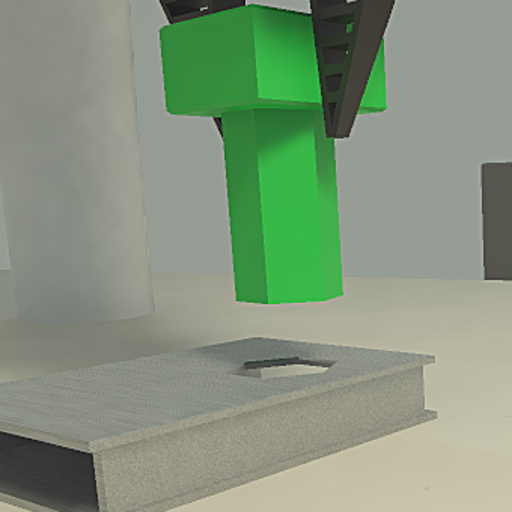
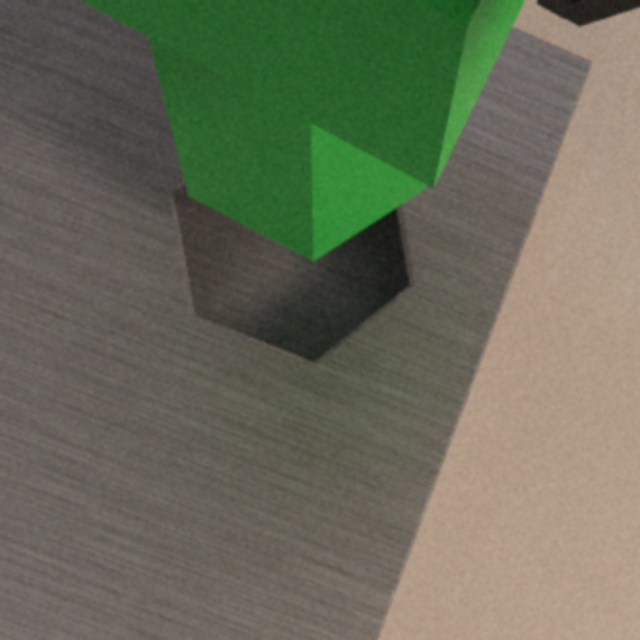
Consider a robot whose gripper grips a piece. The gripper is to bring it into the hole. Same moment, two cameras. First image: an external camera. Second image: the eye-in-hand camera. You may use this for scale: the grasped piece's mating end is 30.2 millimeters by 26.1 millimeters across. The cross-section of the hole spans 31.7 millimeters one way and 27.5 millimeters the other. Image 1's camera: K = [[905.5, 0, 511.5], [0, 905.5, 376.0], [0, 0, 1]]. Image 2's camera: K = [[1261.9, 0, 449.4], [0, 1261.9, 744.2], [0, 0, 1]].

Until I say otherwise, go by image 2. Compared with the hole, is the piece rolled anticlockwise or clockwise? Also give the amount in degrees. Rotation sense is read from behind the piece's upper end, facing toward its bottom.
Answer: 5° clockwise
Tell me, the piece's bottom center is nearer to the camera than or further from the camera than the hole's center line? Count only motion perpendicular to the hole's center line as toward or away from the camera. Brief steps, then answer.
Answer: Image 2: bottom at x=303, y=123, hole at x=292, y=234
Image 1: bottom at x=290, y=298, hole at x=281, y=367
Let g be the gap along the axis, d the offset away from image 2's camera, and s the offset to the right in image 2
s ≈ 1.9 mm
In image 2 it looks 11.4 mm out along the axis: 0.35 g + 0.94 d - 0.02 s = 11.4
In image 1 it looks 19.6 mm out along the axis: 0.98 g + 0.16 d - 0.08 s = 19.6
Solving: g = 19.3 mm, d = 5.0 mm
Final answer: further
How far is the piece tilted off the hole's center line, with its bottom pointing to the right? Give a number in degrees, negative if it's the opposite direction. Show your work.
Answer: Bottom at x=303, y=123
20 mm back along its center line: x=300, y=24
If it were straight, that would be at x=299, y=25
The difference has a component of 0.3 px to the right
At about 10.63 px/mm, that's 0.3 / 10.63 = 0.0 mm
Its upper end leans asin(0.0 / 20) = 0° that way
Final answer: 0
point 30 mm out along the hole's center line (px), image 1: x=273, y=262
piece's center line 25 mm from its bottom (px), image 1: x=284, y=209
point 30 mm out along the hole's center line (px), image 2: x=285, y=124
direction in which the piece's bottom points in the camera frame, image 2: [-0.10, -0.02, 0.99]
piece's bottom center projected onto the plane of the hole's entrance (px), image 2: x=305, y=194
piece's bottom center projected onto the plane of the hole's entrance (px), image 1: x=295, y=363
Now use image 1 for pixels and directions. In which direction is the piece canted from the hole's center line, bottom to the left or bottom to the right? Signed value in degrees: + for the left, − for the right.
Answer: 0
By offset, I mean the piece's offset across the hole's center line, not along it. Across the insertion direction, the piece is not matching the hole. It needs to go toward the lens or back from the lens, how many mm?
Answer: Toward the lens, 3.7 mm.
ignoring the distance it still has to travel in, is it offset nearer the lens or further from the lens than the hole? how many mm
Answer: further from the lens, 3.7 mm
